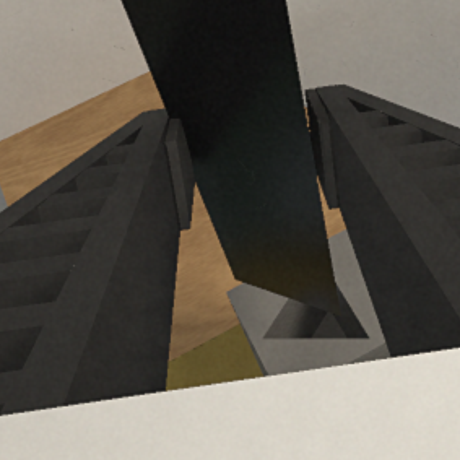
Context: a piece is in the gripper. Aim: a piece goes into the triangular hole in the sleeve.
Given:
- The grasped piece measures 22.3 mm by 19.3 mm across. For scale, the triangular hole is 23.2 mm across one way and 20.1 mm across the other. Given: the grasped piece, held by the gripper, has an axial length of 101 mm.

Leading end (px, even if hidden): (299, 270)
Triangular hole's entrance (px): (316, 309)
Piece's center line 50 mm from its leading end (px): (262, 121)
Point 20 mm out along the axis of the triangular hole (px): (306, 268)
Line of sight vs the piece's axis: 26.3°
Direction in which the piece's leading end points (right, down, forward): [0.13, 0.57, 0.81]
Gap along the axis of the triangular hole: 21.7 mm
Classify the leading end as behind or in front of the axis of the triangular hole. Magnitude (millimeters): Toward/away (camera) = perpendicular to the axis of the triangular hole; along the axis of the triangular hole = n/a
In front, 0.8 mm
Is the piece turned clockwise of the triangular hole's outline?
Yes.
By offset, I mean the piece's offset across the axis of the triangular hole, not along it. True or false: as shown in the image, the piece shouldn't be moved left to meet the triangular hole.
True
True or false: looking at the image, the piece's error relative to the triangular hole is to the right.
False
